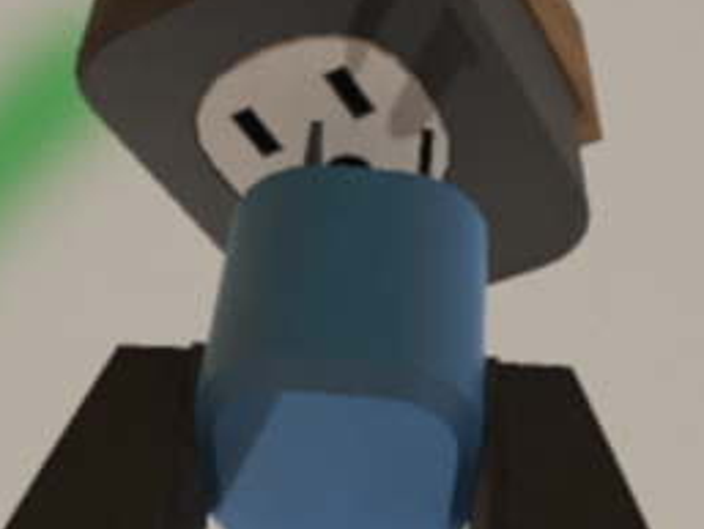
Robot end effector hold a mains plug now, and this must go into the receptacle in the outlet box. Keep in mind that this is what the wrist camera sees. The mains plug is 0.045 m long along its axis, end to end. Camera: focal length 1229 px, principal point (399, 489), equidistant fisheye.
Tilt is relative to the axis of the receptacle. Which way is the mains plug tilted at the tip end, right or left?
Right
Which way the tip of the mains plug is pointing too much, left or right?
It points too much to the right.
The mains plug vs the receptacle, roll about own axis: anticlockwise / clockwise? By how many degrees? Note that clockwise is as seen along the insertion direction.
30 degrees clockwise
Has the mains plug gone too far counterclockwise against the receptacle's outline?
No
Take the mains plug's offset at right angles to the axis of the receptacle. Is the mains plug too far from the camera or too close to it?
Too far from the camera, by 2.0 mm.
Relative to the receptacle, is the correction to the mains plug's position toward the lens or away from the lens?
Toward the lens
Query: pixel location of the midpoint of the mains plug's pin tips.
(370, 174)
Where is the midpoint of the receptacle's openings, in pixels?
(324, 141)
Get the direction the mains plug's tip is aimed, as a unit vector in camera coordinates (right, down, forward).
[0.06, -0.83, 0.55]
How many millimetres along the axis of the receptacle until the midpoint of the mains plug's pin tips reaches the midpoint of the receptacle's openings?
3.5 mm
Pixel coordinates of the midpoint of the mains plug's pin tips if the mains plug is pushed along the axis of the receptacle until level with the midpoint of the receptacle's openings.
(370, 155)
